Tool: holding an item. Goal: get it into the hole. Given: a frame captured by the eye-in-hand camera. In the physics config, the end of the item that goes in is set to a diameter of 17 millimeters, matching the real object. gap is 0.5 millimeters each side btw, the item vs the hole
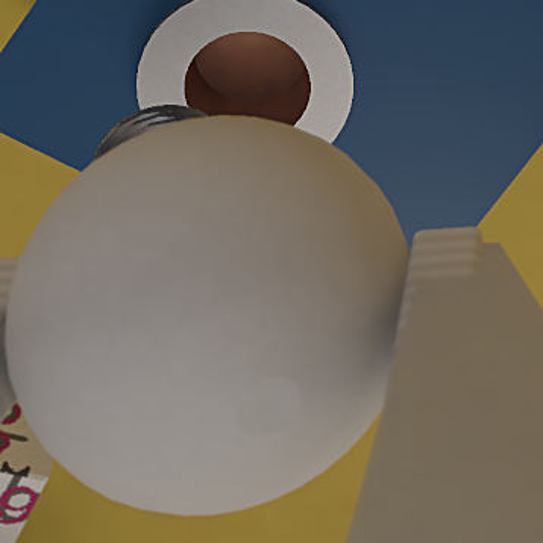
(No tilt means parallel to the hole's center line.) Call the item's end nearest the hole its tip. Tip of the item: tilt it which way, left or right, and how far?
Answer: 12° to the right

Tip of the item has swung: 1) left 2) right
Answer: 1

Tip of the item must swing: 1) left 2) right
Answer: 2

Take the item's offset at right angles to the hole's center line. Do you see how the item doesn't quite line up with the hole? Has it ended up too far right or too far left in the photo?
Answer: It's ended up too far left.

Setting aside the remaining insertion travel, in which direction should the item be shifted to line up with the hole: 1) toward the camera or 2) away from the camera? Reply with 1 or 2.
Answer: 1

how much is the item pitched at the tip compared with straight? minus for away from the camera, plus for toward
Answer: -8°

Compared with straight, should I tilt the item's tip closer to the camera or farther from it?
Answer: Closer to the camera.

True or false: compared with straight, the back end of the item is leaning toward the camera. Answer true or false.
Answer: true
